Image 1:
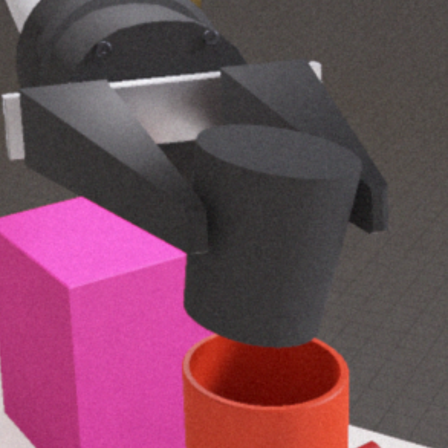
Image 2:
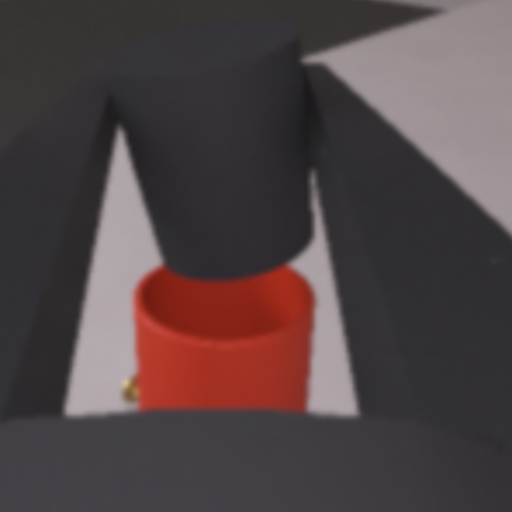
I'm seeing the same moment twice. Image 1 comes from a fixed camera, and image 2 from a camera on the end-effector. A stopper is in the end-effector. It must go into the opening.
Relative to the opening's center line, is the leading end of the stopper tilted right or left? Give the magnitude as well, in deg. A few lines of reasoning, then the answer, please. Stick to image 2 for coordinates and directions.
Leading end at [237, 241]
30 mm back along its center line: [210, 96]
If it were straight, that would be at [239, 94]
The difference has a component of 29.3 px left
At about 5.49 px/mm, that's 29.3 / 5.49 = 5.3 mm
Its top leans asin(5.3 / 30) = 10° that way, so its leading end points right
So: 10° right
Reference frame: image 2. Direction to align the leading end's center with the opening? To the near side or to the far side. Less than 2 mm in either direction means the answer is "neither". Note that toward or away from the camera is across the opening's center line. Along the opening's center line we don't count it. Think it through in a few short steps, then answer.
Image 2: leading end at [237, 241], opening at [224, 293]
Image 1: leading end at [250, 314], opening at [263, 365]
Let g be the gap along the axis, d the offset away from image 2's camera, and s the offset to the right in image 2
s ≈ 2.4 mm
In image 2 it looks 10.2 mm out along the axis: 0.86 g + 0.52 d = 10.2
In image 1 it looks 11.4 mm out along the axis: 0.86 g - 0.49 d - 0.14 s = 11.4
Solving: g = 12.8 mm, d = -1.5 mm
So: neither
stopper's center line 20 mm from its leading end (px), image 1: [263, 233]
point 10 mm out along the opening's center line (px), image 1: [262, 326]
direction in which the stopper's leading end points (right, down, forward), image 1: [-0.09, 0.96, 0.26]
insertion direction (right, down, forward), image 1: [0.09, 0.96, 0.27]
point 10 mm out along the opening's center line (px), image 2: [225, 250]
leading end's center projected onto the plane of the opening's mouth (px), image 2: [236, 297]
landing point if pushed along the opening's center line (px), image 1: [251, 363]
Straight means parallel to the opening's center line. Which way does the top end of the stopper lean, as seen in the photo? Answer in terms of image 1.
Right
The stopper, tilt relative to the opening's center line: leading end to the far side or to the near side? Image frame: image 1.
near side
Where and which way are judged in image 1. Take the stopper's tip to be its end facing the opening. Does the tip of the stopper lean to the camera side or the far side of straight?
It leans to the camera side, by 3°.
